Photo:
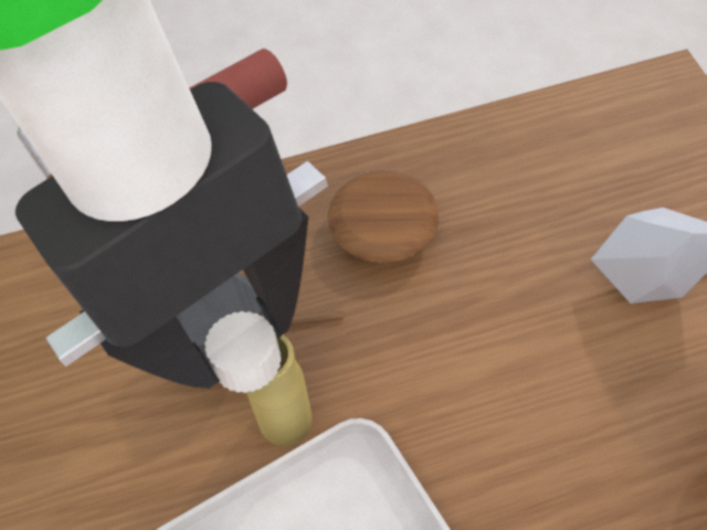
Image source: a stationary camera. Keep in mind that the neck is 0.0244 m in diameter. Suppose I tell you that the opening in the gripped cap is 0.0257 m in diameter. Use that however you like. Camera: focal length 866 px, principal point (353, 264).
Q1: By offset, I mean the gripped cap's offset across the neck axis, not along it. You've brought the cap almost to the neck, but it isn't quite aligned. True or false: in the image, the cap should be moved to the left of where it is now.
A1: False
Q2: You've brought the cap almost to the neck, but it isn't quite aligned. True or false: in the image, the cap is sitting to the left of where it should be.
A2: True
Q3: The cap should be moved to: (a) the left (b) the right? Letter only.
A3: b
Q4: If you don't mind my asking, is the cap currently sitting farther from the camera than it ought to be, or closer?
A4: closer
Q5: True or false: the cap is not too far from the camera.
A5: True
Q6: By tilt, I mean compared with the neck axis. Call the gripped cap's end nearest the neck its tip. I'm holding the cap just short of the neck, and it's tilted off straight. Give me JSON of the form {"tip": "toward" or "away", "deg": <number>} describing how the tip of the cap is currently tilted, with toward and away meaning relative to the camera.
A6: {"tip": "toward", "deg": 4}
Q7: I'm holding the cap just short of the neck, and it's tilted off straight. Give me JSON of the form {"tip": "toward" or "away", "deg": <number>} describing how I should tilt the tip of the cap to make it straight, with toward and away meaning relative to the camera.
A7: {"tip": "away", "deg": 4}
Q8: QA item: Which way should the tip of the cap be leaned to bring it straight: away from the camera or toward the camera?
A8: The tip should be leaned 4° away from the camera.
